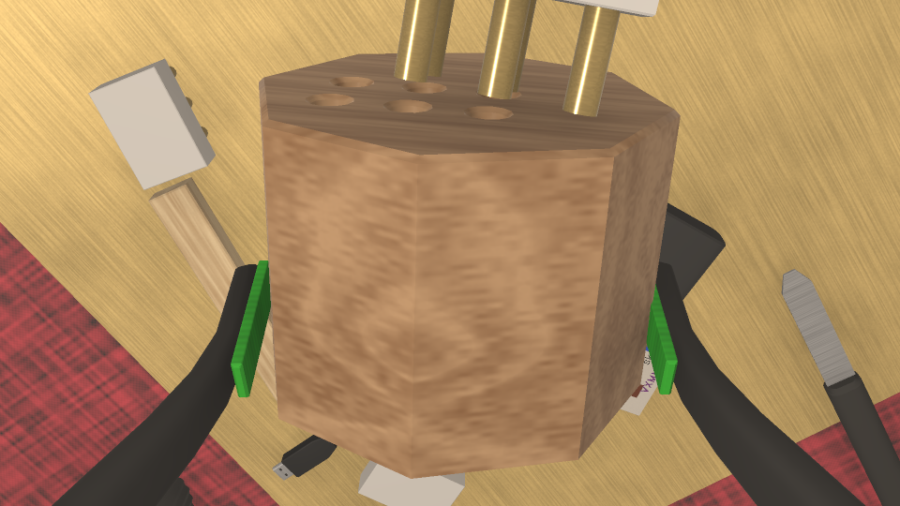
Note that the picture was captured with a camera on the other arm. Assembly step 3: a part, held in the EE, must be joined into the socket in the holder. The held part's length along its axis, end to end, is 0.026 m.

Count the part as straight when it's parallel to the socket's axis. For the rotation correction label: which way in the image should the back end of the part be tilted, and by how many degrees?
Left, 8°
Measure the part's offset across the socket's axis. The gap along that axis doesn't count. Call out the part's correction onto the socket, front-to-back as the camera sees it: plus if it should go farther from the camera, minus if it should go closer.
+7 mm
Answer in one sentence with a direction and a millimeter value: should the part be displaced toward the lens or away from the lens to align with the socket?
It should be displaced 7 mm away from the lens.
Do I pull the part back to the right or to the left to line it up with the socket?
left
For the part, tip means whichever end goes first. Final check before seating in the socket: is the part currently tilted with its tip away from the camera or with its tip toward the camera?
It is tilted with its tip 8° toward the camera.
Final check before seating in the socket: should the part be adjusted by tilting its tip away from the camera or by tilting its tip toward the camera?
It should be adjusted by tilting its tip 8° away from the camera.
